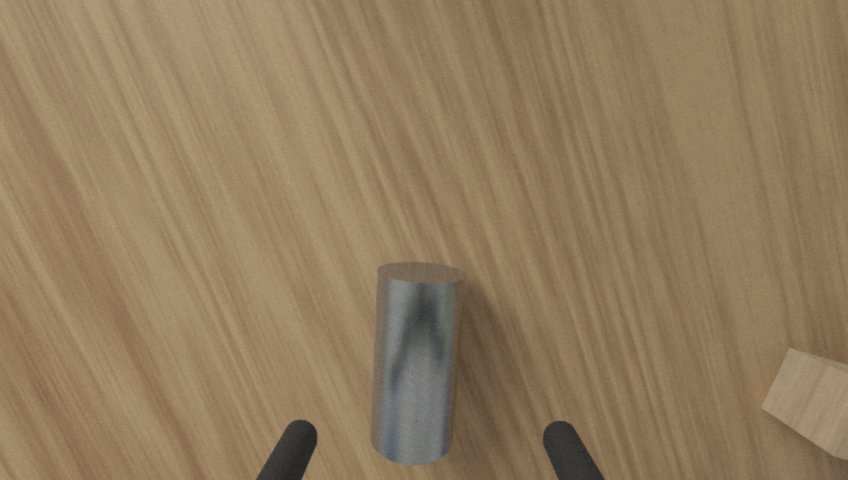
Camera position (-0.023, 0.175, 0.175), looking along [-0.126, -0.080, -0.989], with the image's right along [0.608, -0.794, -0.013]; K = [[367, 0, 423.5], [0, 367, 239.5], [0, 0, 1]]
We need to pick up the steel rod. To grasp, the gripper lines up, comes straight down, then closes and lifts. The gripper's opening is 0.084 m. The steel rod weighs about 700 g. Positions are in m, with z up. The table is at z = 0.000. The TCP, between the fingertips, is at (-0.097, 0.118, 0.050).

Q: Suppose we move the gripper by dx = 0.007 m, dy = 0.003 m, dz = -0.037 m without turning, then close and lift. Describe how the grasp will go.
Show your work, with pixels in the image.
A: Open fingertips: (344, 368) and (522, 368)
Their height above the table: 0.012 m
Way in: clear.
The fingers overlap it by 0.026 m from their tips.
Width at the pads: 0.037 m
Once gripped, the pads press on it head-on.
Weight: about 700 g
Center of mass: (416, 355), 0.010 m horizontally from the middle of where it's gripped
The pads can hold that.
Answer: It's held firmly, and lifts cleanly.
